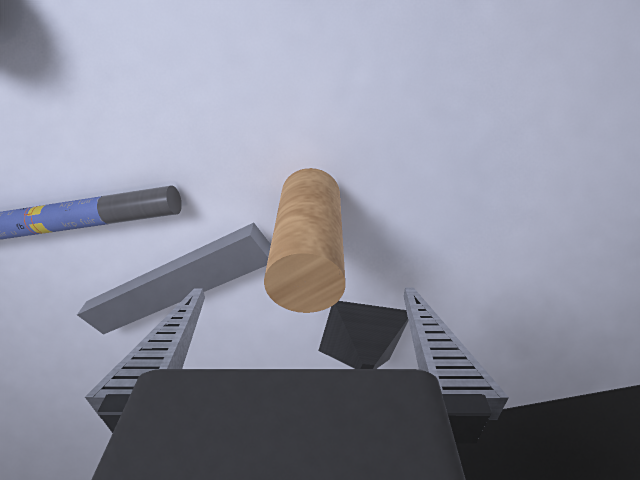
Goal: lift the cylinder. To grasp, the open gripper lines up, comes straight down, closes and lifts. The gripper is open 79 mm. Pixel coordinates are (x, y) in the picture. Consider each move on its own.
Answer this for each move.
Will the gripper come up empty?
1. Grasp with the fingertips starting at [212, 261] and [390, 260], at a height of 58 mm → No
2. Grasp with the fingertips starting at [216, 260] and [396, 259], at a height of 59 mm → No
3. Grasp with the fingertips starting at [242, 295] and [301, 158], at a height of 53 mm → Yes
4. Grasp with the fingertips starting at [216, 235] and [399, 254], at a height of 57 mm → No
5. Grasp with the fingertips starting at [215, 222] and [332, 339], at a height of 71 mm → Yes
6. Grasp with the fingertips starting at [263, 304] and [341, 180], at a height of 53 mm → No
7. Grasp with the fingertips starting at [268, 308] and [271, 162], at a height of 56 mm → Yes
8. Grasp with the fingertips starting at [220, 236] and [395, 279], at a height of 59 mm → No
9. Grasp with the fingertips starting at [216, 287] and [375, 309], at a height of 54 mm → Yes
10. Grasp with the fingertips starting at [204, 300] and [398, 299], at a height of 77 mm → Yes
